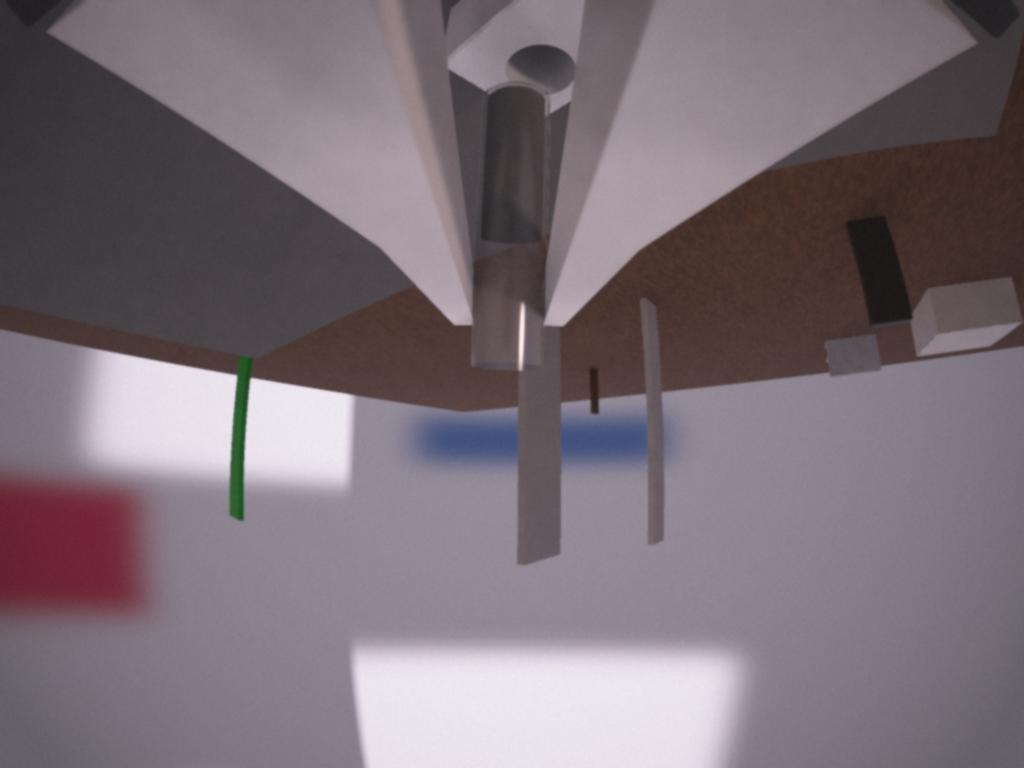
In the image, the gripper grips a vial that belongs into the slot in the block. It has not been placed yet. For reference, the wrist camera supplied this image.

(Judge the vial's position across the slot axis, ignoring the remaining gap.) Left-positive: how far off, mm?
8 mm
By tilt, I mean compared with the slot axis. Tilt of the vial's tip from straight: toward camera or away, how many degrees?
Toward, 19.2°
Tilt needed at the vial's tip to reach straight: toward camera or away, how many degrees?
Away, 19.2°
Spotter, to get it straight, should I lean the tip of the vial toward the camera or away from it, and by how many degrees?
Away from the camera, 19.2°
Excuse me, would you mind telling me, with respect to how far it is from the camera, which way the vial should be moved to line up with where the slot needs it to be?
Farther from the camera
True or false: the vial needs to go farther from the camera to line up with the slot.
True
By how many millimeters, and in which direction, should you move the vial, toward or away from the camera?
1 mm away from the camera
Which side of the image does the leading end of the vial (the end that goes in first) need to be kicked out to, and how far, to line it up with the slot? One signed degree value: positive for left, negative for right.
2.6°
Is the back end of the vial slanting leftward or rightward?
It slants leftward.
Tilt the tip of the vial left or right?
Left
